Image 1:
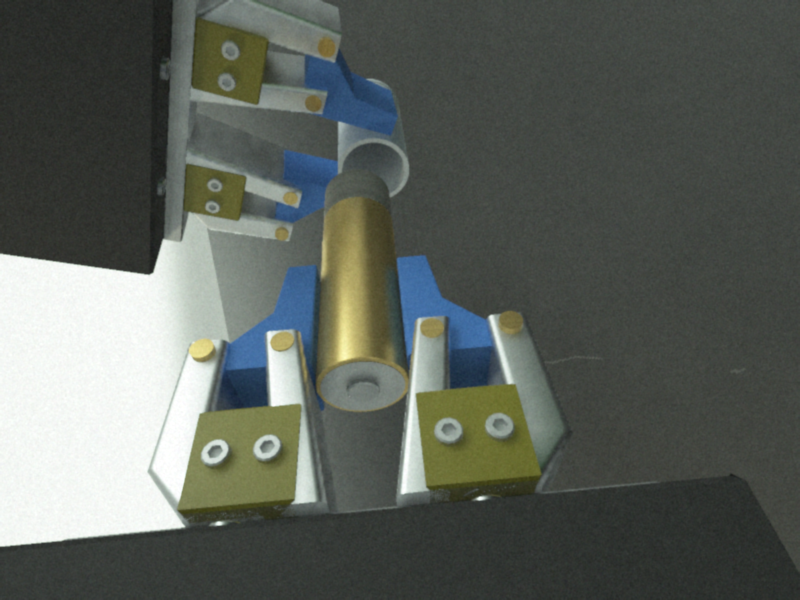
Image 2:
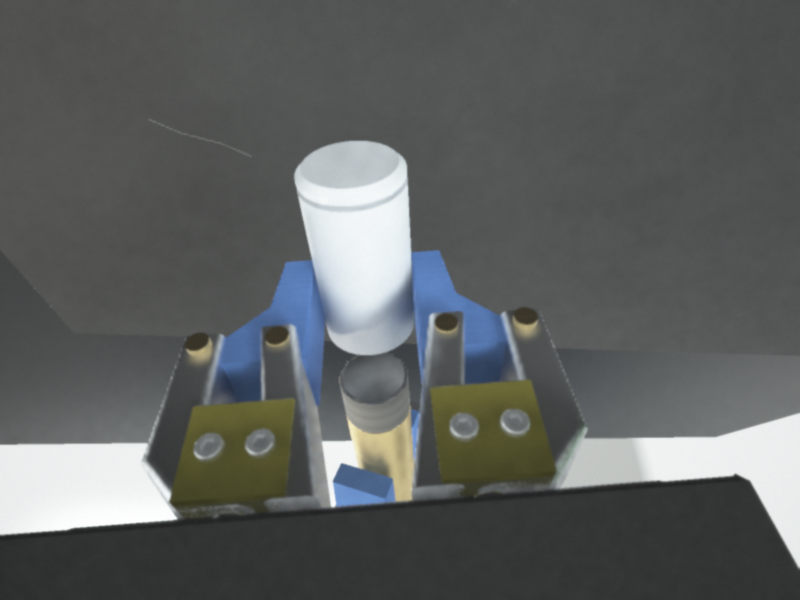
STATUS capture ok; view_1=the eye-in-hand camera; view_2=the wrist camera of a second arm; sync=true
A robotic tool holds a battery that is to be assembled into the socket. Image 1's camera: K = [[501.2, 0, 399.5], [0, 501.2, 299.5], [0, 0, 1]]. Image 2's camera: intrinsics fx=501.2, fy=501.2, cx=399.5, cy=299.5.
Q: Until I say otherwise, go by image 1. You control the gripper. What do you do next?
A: Shift the battery 5.1 mm right and 1.1 mm away from the camera. Then slide it straight in.

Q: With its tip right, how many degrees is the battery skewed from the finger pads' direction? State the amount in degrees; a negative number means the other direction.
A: 0
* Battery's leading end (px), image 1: [357, 196]
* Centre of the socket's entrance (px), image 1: [373, 171]
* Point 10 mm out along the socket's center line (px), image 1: [375, 189]
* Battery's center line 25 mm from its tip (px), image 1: [359, 253]
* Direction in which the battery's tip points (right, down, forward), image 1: [-0.08, -0.71, 0.70]
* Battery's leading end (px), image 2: [373, 375]
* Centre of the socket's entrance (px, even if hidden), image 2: [370, 322]
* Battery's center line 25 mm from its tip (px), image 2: [381, 428]
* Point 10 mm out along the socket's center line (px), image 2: [374, 348]
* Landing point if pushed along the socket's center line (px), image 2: [368, 337]
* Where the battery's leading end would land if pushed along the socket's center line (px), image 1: [356, 168]
